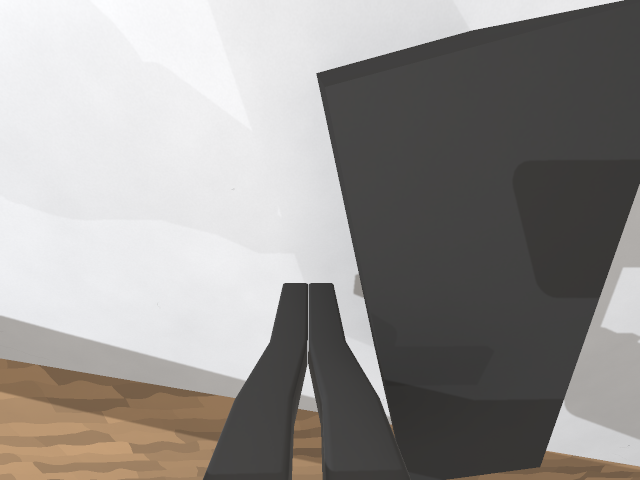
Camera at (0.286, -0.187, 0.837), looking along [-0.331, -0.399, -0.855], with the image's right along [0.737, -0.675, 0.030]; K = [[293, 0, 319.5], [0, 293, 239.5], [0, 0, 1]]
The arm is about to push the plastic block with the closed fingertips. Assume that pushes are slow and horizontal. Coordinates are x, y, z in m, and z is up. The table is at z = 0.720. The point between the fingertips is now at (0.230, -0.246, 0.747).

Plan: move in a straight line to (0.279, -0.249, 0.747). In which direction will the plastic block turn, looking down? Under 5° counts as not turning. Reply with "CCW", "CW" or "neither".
CW
